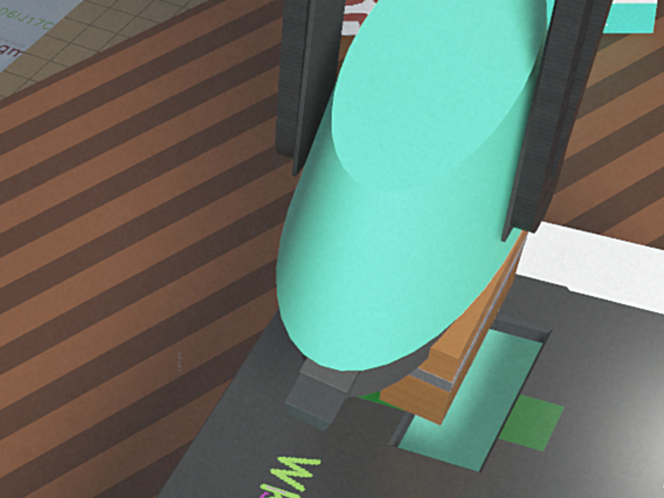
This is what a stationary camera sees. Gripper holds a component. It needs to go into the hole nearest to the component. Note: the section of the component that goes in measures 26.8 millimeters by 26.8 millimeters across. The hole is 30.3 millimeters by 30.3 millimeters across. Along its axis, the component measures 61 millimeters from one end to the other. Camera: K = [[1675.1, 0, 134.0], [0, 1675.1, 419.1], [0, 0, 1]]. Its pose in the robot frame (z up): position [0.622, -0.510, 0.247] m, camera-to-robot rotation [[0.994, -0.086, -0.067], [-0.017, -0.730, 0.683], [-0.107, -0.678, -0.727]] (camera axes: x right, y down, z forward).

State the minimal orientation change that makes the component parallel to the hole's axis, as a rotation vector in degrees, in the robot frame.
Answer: [-16, -3, 0]
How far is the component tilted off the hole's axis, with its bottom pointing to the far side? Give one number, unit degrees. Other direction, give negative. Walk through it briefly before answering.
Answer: Bottom at (392, 321)
50 mm back along its center line: (430, 116)
If it were straight, that would be at (394, 37)
The difference has a component of 65.5 px to the near side
At about 4.8 px/mm, that's 65.5 / 4.8 = 13.6 mm
Its back end leans asin(13.6 / 50) = 16° that way, so its bottom points to the far side
=> 16
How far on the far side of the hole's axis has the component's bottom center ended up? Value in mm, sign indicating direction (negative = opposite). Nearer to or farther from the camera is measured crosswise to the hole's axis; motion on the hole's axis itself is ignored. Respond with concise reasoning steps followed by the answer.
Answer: Bottom at (392, 321), hole at (417, 369)
Gap along the axis ≈ 7.7 mm
Pushed straight in, it lands at (392, 357)
Its miss has a component of 11.9 px to the far side
Scale that way ≈ 4.71 px/mm
Offset = 11.9 / 4.71 = 2.5 mm
=> 2.5
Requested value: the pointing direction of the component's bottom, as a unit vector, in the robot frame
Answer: [-0.05, 0.28, -0.96]
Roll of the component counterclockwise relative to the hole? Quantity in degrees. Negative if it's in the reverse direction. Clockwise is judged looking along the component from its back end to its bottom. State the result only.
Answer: -2
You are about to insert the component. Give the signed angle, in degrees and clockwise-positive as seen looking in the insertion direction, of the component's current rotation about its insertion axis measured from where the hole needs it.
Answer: +2°
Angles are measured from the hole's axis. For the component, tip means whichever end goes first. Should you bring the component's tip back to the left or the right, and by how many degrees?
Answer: The right, 5°
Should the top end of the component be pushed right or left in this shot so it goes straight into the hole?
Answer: Left.
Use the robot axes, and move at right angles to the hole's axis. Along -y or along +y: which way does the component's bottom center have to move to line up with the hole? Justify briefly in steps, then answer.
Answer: Move right ≈ 3.8 mm, along [0.99, -0.14, 0.00]
Move to the far side ≈ -2.5 mm, along [0.14, 0.99, 0.00]
y: 3.8 × -0.14 + -2.5 × 0.99 = -3.0 mm
=> -y
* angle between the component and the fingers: 19°
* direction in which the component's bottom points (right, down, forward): [0.05, 0.45, 0.89]
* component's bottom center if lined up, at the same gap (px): (418, 333)
